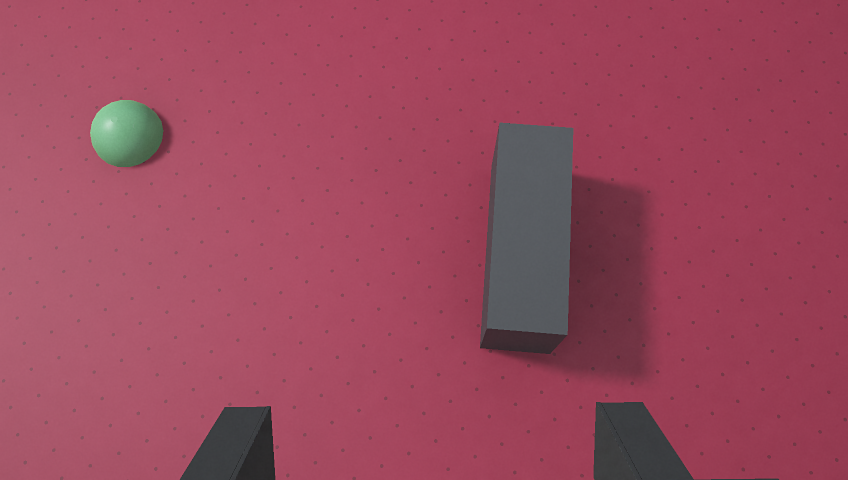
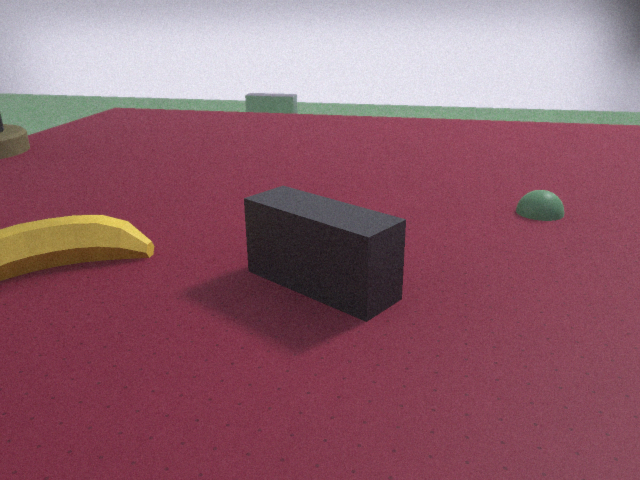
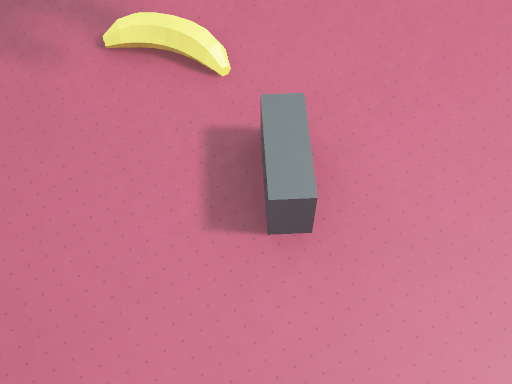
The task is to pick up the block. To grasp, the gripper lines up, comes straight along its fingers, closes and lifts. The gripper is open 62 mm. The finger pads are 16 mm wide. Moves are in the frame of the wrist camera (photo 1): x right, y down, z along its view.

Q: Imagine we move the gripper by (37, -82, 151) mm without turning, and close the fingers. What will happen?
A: It's held firmly, and lifts cleanly.

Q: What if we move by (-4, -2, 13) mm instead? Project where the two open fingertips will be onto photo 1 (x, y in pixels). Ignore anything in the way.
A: (268, 416) and (562, 413)

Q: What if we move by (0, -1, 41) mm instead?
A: (306, 393) and (556, 390)
